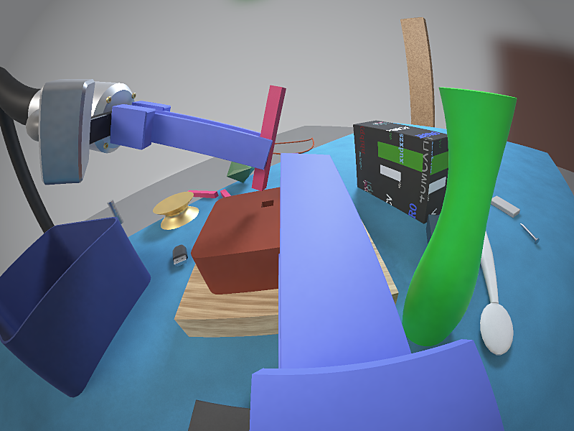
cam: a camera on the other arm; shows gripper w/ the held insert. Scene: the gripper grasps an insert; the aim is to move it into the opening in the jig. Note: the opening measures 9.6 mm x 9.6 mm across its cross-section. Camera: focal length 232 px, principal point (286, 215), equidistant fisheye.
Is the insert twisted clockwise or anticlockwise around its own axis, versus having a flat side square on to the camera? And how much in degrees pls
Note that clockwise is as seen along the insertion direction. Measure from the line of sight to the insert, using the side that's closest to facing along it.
Hard to tell from this view: somewhere between 29° clockwise and 13° anticlockwise. A closer look or another angle would help.

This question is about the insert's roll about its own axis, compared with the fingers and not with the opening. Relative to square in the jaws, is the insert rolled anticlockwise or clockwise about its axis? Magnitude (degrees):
Can't tell exactly from this view: probably between 50° clockwise and 8° clockwise. A closer look or another angle would help.

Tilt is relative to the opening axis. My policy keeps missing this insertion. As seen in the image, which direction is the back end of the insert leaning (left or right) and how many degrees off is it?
Right, 21 degrees

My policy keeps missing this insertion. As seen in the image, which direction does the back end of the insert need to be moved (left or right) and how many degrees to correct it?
Left, 21 degrees

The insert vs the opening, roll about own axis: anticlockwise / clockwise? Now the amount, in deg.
Hard to tell from this view: somewhere between 34° clockwise and 7° anticlockwise. A closer look or another angle would help.
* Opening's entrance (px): (267, 203)
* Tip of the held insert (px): (259, 187)
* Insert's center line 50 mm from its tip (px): (271, 122)
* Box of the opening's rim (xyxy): [261, 200, 273, 207]
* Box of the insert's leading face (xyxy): [251, 184, 266, 191]
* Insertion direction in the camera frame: [0.17, 0.85, 0.50]
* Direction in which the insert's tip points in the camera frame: [-0.20, 0.86, 0.48]
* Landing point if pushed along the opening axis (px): (263, 204)
